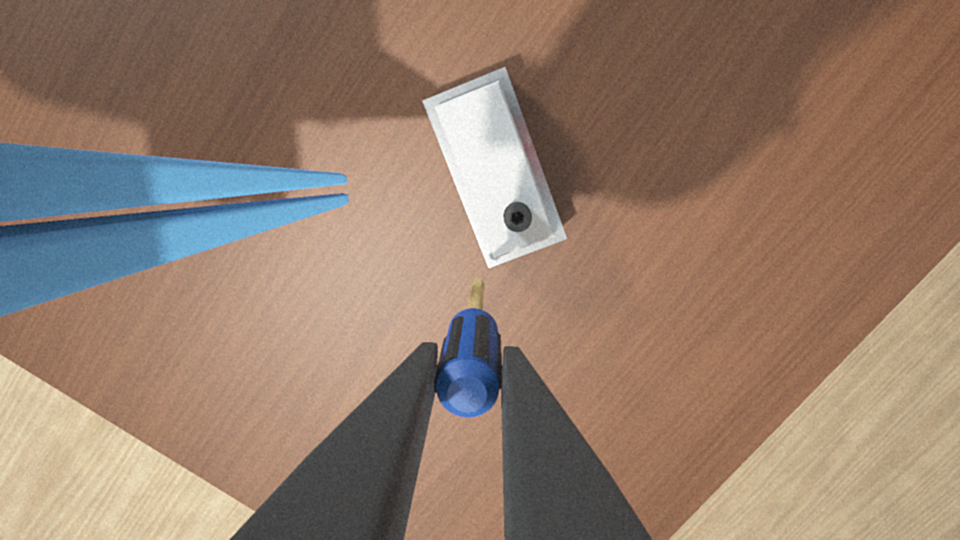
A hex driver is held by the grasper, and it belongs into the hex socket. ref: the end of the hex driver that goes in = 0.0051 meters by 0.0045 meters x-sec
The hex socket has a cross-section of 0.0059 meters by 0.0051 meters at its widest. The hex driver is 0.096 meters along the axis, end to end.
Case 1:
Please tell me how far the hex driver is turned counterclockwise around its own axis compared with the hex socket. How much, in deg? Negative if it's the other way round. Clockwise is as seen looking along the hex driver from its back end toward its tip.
-24
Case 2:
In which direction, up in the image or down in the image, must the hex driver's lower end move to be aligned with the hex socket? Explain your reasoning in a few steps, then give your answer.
Tip at [478, 283], hex socket at [517, 218]
Gap along the axis ≈ 9.1 mm
Pushed straight in, it lands at [478, 277]
Its miss has a component of 59.7 px down in the image
Scale that way ≈ 2.4 px/mm
Offset = 59.7 / 2.4 = 24.9 mm
Answer: up
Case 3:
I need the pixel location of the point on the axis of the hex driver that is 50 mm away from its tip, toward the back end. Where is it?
[473, 327]
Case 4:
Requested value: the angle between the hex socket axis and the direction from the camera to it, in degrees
9 degrees
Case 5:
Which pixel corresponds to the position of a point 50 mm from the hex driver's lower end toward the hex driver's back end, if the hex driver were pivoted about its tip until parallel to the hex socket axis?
[474, 326]
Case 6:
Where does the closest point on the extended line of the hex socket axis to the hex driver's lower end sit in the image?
[518, 222]
